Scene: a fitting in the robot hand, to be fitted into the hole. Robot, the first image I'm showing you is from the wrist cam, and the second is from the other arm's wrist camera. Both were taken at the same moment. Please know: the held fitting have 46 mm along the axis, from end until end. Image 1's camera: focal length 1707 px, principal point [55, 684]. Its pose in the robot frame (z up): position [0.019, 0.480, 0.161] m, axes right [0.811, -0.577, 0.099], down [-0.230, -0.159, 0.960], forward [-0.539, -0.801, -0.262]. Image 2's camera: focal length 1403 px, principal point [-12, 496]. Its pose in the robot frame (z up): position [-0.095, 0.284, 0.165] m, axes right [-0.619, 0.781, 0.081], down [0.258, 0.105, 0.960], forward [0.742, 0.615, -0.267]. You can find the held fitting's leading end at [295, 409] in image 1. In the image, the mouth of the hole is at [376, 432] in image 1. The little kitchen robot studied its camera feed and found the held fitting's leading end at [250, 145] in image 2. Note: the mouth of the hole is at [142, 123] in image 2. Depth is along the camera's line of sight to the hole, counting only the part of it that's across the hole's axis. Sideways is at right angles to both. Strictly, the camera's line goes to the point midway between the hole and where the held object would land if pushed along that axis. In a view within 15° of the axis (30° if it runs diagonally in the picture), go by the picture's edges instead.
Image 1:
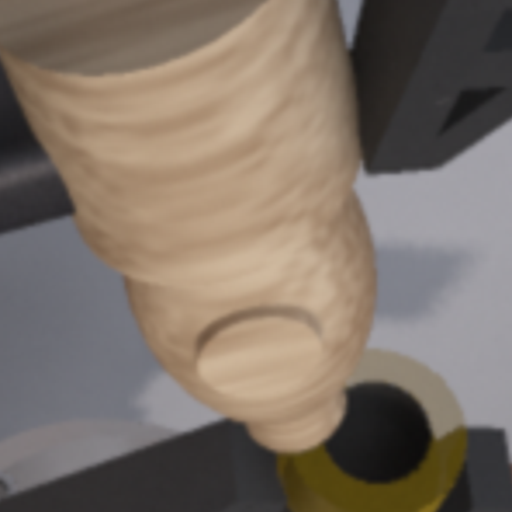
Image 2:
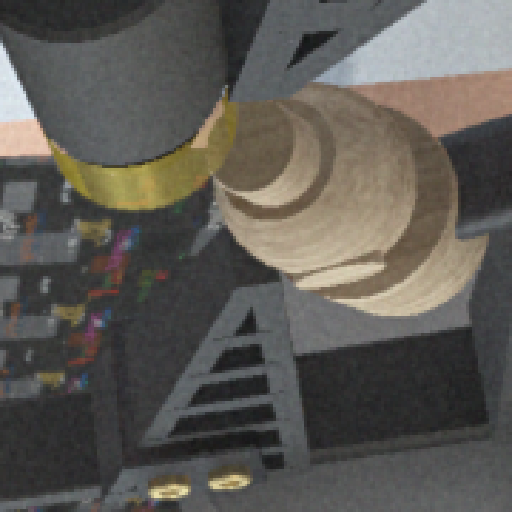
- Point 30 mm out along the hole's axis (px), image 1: [471, 240]
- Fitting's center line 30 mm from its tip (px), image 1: [206, 139]
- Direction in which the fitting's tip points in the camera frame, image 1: [0.30, 0.41, 0.86]
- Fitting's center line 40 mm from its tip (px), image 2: [385, 221]
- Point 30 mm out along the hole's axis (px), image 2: [191, 273]
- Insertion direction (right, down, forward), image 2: [-0.26, -0.24, -0.93]
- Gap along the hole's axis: 6 mm
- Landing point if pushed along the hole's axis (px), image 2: [242, 105]
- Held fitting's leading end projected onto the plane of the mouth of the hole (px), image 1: [282, 443]
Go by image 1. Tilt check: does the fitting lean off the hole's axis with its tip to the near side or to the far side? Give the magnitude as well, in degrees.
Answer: Near side, 2°
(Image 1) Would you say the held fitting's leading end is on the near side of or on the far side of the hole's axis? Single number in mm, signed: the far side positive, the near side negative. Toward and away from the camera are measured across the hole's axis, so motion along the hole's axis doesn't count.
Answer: -4
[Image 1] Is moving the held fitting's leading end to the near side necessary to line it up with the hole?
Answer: No
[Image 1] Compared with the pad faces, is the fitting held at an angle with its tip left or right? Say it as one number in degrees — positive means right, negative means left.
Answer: 18
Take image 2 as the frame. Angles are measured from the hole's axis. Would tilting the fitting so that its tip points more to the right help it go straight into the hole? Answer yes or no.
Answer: yes
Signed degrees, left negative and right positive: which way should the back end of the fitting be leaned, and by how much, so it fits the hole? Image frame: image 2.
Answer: -19°
